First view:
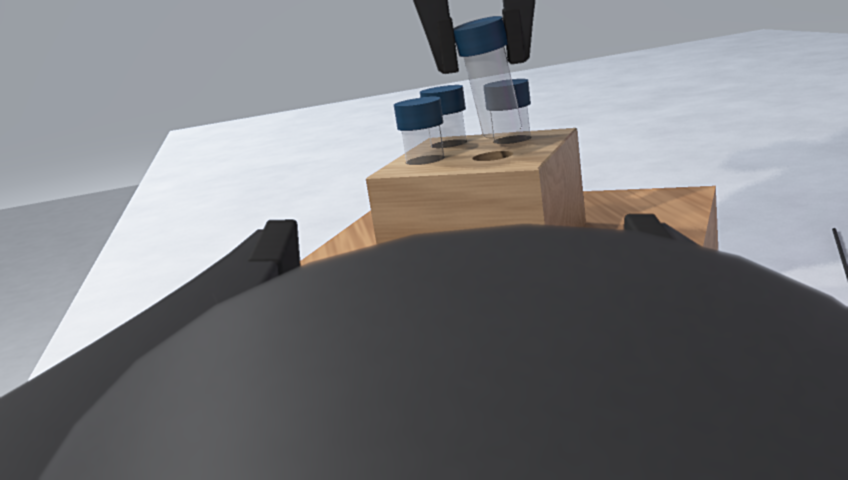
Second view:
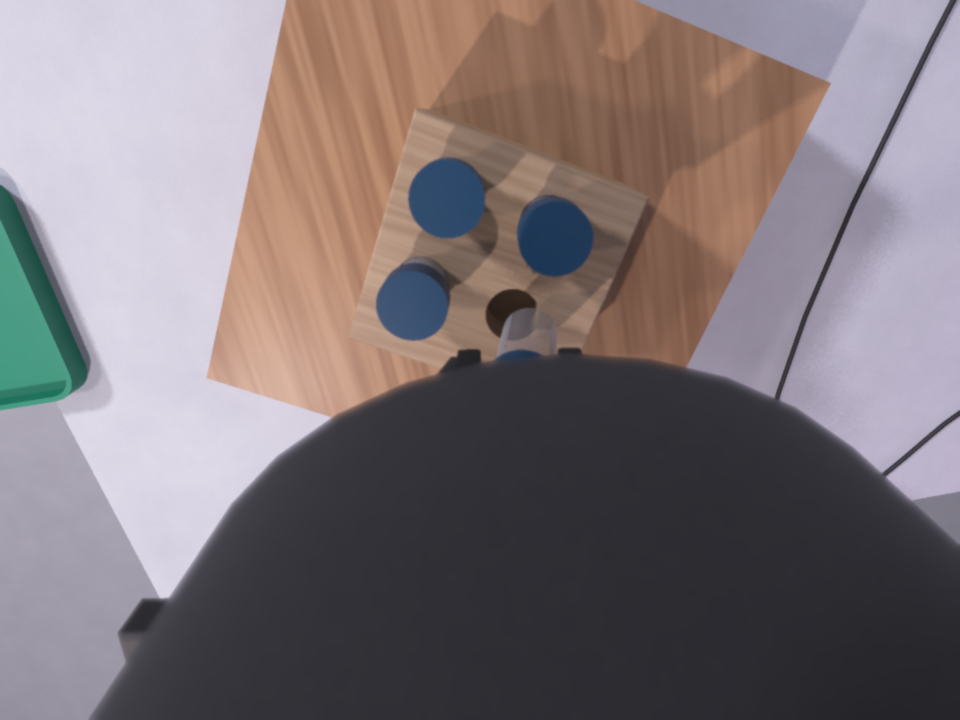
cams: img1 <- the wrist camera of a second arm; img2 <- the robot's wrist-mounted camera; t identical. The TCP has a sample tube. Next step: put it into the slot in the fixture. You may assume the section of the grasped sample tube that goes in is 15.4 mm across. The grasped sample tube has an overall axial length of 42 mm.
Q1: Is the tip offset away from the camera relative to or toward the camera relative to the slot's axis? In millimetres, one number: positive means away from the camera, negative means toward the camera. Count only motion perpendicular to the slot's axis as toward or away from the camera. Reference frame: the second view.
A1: 3

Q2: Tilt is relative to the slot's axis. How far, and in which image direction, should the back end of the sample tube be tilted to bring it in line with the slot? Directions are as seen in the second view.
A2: 7° to the right

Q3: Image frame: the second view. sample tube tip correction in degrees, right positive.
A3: -7

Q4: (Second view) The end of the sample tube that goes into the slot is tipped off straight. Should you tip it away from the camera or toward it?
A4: away

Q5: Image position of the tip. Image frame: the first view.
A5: (502, 132)

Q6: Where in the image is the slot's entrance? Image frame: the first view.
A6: (492, 155)

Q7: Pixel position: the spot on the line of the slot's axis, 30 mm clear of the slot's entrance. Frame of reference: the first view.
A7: (483, 78)

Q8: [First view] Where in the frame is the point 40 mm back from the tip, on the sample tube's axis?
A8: (478, 28)

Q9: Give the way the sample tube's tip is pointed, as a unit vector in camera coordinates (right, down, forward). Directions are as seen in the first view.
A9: [0.25, 0.90, 0.35]

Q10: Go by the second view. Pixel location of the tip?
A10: (530, 332)

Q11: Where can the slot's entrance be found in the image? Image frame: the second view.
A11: (512, 315)

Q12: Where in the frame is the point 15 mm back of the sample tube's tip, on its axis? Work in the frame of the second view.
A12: (527, 354)

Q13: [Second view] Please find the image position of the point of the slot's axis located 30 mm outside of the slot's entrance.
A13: (516, 350)

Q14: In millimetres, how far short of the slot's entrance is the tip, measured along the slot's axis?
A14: 9 mm

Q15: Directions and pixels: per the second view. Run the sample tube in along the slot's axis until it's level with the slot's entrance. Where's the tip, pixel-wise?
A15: (528, 322)

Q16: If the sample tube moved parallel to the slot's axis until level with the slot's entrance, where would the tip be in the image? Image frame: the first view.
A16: (505, 155)

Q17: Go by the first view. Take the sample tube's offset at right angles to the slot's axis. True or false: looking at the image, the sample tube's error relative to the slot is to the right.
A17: True

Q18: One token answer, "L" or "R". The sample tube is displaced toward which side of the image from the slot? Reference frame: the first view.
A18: R
